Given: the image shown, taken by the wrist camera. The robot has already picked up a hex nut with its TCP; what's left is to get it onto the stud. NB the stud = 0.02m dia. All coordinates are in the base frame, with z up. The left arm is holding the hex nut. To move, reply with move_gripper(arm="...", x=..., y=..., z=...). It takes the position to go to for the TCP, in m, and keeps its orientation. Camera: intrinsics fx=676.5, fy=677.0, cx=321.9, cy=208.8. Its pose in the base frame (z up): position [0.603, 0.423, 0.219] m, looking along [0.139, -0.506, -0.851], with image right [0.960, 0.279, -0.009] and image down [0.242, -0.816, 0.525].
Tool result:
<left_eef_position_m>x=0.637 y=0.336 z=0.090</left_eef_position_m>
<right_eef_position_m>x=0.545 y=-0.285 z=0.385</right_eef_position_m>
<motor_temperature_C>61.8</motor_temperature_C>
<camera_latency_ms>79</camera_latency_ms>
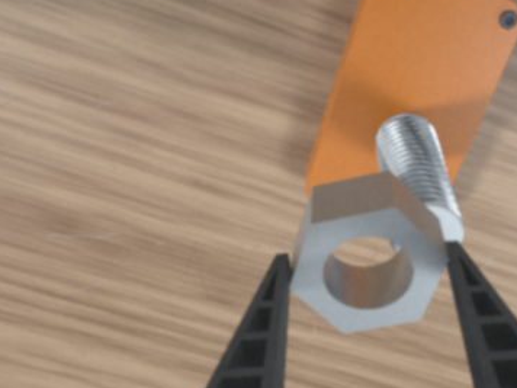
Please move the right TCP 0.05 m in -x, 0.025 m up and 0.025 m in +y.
move_gripper(arm="right", x=0.495, y=-0.260, z=0.410)

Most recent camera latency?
79 ms

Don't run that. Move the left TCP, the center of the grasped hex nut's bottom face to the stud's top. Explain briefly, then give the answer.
Now at x=0.637 y=0.336 z=0.090
Move by x=0.017 y=-0.001 z=-0.007
x: 0.637 + 0.017 = 0.654
y: 0.336 - 0.001 = 0.335
z: 0.090 - 0.007 = 0.083
So: move_gripper(arm="left", x=0.654, y=0.335, z=0.083)
